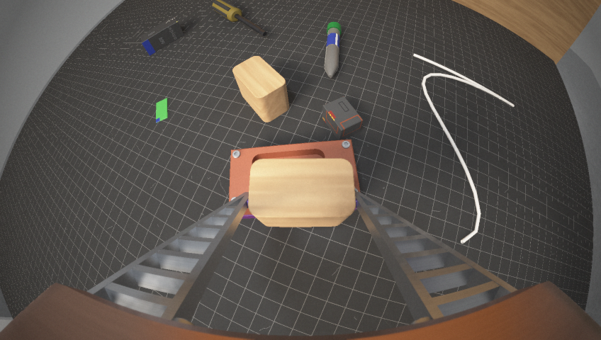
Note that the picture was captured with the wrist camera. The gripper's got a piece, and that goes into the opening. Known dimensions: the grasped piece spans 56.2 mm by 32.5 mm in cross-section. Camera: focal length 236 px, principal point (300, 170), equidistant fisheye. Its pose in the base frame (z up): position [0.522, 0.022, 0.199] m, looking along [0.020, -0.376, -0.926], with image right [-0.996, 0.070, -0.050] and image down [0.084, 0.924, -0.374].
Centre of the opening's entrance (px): (288, 170)
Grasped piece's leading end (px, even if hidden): (301, 203)
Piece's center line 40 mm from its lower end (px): (301, 186)
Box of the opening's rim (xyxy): [251, 148, 328, 195]
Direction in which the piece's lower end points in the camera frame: [0.01, 0.36, 0.93]
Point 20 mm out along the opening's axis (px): (285, 160)
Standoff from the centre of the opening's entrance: 7 mm
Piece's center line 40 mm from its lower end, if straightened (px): (298, 185)
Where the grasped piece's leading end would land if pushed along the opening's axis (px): (302, 206)
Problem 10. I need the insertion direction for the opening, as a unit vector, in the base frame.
[0.00, 0.00, -1.00]
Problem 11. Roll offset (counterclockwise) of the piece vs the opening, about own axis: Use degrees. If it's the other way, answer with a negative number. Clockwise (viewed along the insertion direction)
-4
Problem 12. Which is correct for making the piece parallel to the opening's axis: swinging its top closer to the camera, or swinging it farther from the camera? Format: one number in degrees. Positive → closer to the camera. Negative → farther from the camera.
-2
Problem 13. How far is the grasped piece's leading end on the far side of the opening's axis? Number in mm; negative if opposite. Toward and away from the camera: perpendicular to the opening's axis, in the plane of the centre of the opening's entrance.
-29
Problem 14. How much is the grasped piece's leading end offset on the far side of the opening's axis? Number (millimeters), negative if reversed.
-29
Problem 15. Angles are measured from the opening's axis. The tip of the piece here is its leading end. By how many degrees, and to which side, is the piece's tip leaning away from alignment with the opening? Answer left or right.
2 degrees, left
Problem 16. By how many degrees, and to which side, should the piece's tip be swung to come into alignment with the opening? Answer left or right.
2 degrees, right
